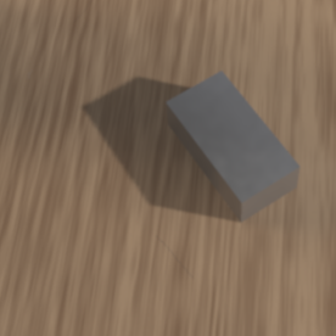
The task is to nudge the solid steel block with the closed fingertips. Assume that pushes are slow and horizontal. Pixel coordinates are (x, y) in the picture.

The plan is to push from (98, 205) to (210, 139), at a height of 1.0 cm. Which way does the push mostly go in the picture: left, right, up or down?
right

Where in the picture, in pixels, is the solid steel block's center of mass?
(231, 144)

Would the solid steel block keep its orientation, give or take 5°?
No.
